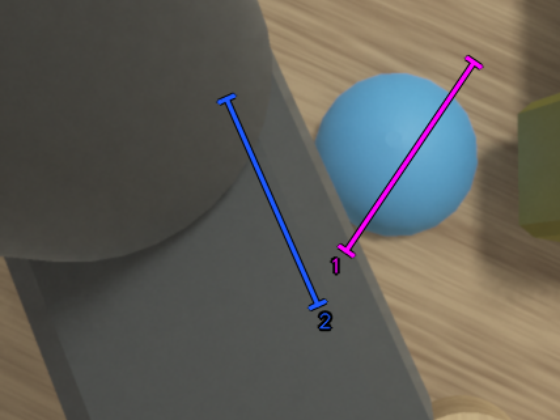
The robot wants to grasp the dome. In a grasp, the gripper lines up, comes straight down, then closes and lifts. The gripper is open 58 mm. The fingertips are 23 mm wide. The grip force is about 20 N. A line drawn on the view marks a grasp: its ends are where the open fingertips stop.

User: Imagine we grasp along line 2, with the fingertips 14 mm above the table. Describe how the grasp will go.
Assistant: The fingers miss it, and close on air.
